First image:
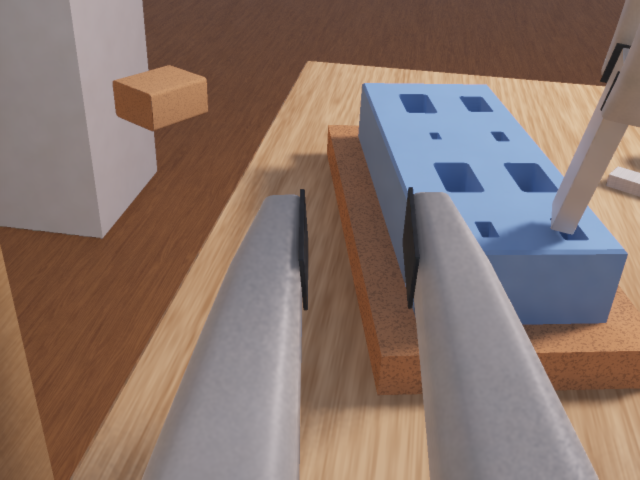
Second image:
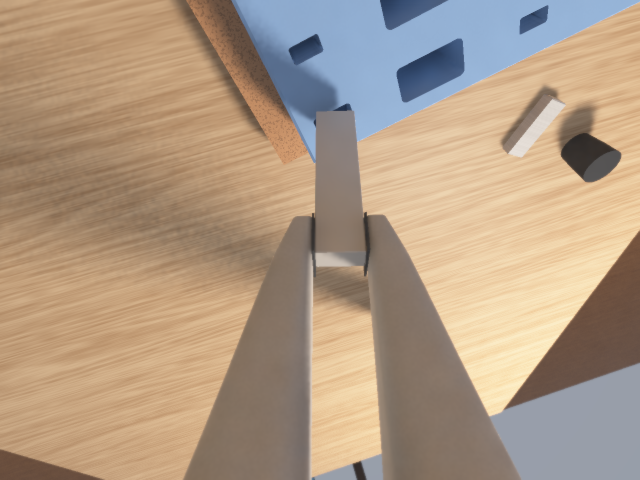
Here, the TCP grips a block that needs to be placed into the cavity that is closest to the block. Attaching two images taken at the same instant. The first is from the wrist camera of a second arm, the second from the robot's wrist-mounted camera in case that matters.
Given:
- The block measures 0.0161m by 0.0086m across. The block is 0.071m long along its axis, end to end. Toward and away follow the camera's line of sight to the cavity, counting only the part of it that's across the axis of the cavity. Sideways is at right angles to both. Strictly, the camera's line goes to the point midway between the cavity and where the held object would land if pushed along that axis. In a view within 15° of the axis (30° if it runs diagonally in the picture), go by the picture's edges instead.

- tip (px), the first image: [562, 218]
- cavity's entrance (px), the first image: [568, 228]
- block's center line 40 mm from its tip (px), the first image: [601, 138]
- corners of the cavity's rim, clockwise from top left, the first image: [548, 217], [572, 217], [590, 240], [564, 240]
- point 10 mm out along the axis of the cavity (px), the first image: [574, 206]
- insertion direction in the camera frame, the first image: [-0.04, 0.85, 0.52]
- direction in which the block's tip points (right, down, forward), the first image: [-0.08, 0.67, 0.74]
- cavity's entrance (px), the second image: [334, 120]
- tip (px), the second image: [335, 119]
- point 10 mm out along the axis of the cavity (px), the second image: [341, 132]
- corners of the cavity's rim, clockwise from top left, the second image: [312, 120], [349, 102], [355, 120], [320, 138]
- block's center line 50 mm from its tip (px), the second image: [338, 209]
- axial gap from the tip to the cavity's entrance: 4.7 mm
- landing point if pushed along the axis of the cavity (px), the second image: [332, 113]
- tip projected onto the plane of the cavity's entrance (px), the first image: [559, 228]

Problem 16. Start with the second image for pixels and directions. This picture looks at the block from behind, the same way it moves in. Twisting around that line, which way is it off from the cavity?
Clockwise.

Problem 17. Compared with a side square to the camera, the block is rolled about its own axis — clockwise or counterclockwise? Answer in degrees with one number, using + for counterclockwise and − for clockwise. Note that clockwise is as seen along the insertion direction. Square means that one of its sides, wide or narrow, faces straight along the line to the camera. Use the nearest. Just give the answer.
-2

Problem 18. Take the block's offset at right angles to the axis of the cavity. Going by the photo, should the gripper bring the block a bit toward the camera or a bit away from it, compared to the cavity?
A bit away from the camera, 3.6 mm.

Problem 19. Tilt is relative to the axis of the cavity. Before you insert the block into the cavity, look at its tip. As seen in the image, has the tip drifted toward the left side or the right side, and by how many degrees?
The right side, 17 degrees

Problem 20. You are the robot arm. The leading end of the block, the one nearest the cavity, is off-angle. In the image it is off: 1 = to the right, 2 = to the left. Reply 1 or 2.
1
